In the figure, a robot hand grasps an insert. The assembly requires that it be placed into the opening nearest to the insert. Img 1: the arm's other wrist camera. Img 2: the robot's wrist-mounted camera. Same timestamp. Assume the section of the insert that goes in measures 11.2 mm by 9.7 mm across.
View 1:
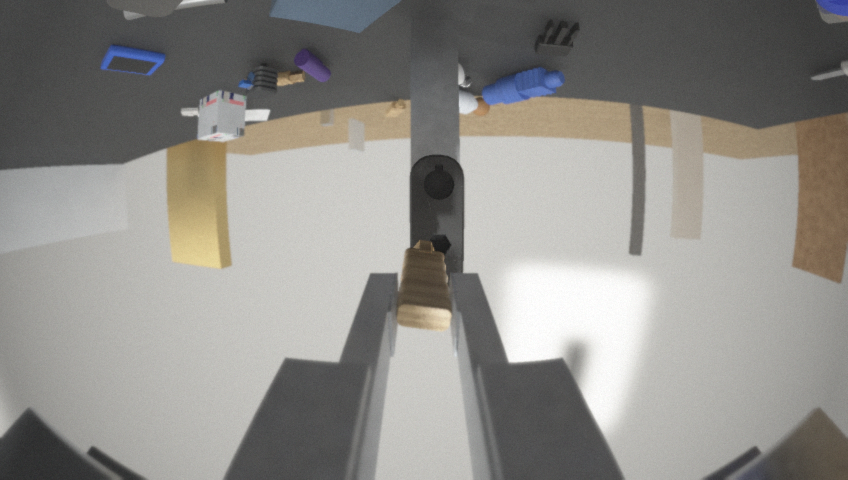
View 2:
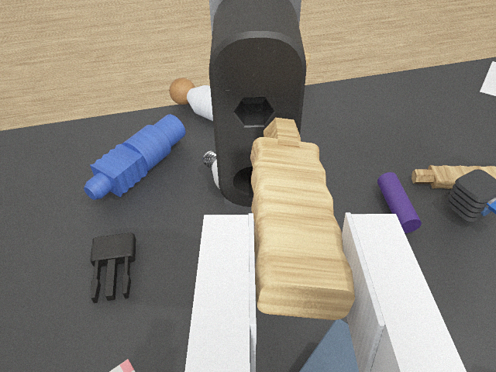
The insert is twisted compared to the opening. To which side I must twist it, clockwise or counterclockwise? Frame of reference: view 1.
Counterclockwise
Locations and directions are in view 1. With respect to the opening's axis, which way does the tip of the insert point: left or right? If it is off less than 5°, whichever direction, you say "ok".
ok
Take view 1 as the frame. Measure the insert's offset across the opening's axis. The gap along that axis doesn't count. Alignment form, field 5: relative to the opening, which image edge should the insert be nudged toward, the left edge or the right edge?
Right edge
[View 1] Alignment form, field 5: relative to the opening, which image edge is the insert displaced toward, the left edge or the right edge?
Left edge
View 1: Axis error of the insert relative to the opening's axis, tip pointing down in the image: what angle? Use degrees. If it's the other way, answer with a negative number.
-10.2
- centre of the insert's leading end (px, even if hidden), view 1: (423, 249)
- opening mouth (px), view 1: (439, 244)
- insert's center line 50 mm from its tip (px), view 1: (423, 298)
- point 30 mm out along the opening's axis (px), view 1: (441, 255)
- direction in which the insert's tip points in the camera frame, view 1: [0.00, -0.32, 0.95]
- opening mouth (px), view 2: (254, 112)
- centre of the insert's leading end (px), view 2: (281, 132)
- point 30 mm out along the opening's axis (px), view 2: (256, 179)
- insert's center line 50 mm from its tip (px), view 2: (298, 250)
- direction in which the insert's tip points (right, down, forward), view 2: [0.00, -0.59, 0.81]
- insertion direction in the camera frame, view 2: [0.00, -0.72, 0.69]
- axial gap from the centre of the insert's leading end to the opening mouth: 10.8 mm
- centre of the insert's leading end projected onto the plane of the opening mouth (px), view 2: (279, 110)
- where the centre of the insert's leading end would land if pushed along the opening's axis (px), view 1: (424, 245)
